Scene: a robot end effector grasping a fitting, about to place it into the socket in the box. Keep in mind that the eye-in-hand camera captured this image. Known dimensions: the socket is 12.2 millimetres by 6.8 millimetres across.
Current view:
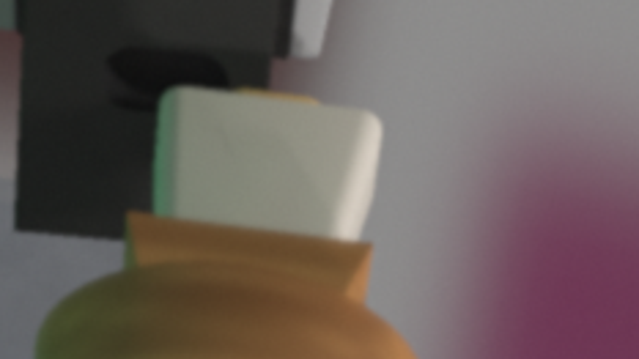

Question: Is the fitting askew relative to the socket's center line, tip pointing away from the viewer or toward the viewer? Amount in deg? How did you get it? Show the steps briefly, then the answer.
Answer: If it were straight, the fitting would be seen about 27° from end-on
It's seen about 27° from end-on
Its tail end leans 27 - 27 = 0°
Answer: 0 degrees
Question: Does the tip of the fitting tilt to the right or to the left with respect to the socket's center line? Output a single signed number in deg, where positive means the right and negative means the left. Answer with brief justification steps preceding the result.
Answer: Tip at x=272, y=117
30 mm back along its center line: x=242, y=296
If it were straight, that would be at x=264, y=302
The difference has a component of 22.9 px to the left
At about 13.37 px/mm, that's 22.9 / 13.37 = 1.7 mm
Its tail end leans asin(1.7 / 30) = 3° that way, so its tip points to the right
Answer: +3
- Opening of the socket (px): x=164, y=81
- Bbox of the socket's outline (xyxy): [100, 46, 228, 116]
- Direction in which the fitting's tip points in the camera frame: [0.07, -0.32, 0.94]
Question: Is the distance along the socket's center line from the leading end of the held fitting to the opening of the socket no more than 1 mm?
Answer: No
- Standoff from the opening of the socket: 4.2 mm
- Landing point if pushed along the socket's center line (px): x=273, y=97
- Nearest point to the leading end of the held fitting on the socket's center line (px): x=160, y=101
